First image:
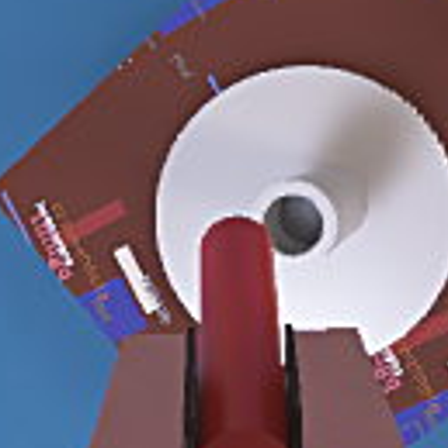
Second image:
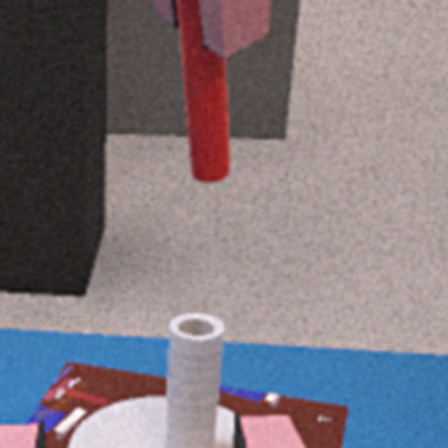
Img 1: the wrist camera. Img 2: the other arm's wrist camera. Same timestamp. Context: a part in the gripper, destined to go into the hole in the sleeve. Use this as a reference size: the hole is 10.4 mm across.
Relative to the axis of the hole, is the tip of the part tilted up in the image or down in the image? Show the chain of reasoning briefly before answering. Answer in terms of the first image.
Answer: Tip at (236, 249)
50 mm back along its center line: (243, 433)
If it were straight, that would be at (139, 303)
The difference has a component of 130.6 px down in the image
At about 9.01 px/mm, that's 130.6 / 9.01 = 14.5 mm
Its back end leans asin(14.5 / 50) = 17° that way, so its tip points up in the image
Final answer: Up

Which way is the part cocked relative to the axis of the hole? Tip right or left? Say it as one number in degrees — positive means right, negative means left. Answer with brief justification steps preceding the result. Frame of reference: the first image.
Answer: Tip at (236, 249)
50 mm back along its center line: (243, 433)
If it were straight, that would be at (139, 303)
The difference has a component of 97.6 px right
At about 9.04 px/mm, that's 97.6 / 9.04 = 10.8 mm
Its back end leans asin(10.8 / 50) = 12° that way, so its tip points left
Final answer: -12
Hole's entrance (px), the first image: (292, 225)
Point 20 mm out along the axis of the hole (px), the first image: (270, 238)
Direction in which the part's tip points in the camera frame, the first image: [0.06, -0.46, 0.89]
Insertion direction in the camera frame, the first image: [0.28, -0.17, 0.94]
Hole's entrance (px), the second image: (196, 326)
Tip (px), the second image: (210, 169)
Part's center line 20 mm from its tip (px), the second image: (206, 105)
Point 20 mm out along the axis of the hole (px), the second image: (201, 260)
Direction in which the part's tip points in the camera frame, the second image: [0.17, 0.59, 0.79]
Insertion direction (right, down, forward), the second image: [0.02, 0.83, 0.55]
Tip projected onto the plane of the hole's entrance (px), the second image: (200, 325)
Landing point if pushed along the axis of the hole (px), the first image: (292, 218)
